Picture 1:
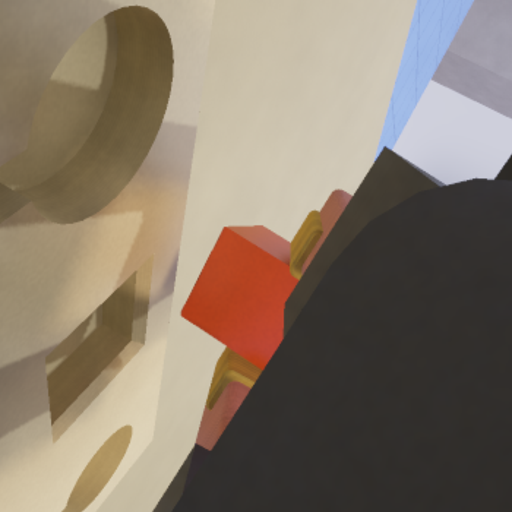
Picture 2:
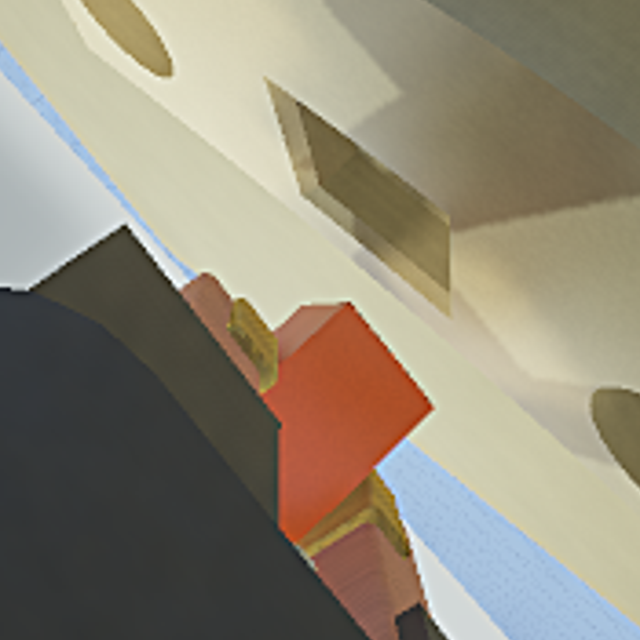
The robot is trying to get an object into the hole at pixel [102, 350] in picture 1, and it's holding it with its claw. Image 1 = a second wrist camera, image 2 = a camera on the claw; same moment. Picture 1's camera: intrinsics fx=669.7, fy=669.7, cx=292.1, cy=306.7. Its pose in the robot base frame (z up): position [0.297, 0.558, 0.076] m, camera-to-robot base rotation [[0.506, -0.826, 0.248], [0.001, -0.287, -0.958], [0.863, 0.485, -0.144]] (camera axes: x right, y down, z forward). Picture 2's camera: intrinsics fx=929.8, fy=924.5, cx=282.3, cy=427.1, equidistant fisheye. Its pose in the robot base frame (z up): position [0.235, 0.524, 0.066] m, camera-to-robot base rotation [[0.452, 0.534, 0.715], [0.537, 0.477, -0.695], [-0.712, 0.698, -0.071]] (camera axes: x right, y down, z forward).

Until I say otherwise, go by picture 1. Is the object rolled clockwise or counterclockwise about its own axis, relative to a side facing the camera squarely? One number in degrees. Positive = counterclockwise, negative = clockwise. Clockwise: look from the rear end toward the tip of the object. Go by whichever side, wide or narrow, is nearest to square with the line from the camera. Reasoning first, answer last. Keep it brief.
Across its tip, its midline runs from [201, 306] to [242, 226]
Square to the camera, that would run from [196, 306] to [246, 228]
So it's rolled about 16° counterclockwise
Answer: +16
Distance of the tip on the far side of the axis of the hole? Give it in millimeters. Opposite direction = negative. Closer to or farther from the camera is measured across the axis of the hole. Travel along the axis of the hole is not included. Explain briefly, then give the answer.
Picture 1: tip at [221, 267], hole at [102, 350]
Picture 2: tip at [367, 352], hole at [364, 203]
Let g be the gap along the axis, d the offset away from picture 1's camera, and s the offset downward in picture 1
s ≈ -24.6 mm
In picture 1 it looks 10.4 mm out along the axis: 0.94 g + 0.34 d + 0.04 s = 10.4
In picture 2 it looks 15.8 mm across the axis (down is positive): -0.5 d - 0.87 s = 15.8
Solving: g = 8.1 mm, d = 11.2 mm
Answer: +11.2
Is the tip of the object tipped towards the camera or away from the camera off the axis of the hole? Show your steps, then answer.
Tip at [221, 267]
10 mm back along its center line: [263, 293]
If it were straight, that would be at [265, 291]
The difference has a component of 0.6 px towards the camera
At about 1.09 px/mm, that's 0.6 / 1.09 = 0.6 mm
Its rear end leans asin(0.6 / 10) = 3° that way, so its tip points away from the camera
Answer: away
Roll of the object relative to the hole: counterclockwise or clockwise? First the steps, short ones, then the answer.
Across its tip, its midline runs from [201, 306] to [242, 226]
Matched to the hole, that would run from [215, 296] to [228, 234]
So it's rolled about 34° clockwise
Answer: clockwise
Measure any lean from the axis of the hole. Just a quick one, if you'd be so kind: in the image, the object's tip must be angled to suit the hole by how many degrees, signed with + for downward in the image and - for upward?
+3°
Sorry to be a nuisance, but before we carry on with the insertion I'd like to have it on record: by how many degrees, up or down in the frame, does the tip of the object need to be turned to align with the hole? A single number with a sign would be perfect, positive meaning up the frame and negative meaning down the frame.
-3°
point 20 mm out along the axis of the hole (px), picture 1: [196, 406]
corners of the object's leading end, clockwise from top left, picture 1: [223, 227], [259, 226], [220, 300], [180, 312]
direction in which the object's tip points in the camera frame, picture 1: [-0.83, -0.52, 0.20]
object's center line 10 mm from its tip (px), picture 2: [317, 399]
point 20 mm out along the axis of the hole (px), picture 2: [243, 316]
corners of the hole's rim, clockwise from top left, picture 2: [278, 94], [436, 214], [439, 304], [309, 196]
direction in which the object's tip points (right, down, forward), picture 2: [0.72, -0.68, 0.15]
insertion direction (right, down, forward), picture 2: [0.71, -0.70, 0.07]
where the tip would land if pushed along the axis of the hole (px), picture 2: [406, 314]
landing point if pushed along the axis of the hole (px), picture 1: [187, 248]
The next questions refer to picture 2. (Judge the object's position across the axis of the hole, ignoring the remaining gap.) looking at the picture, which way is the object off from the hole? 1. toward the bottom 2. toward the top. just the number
1
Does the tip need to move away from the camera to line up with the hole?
no
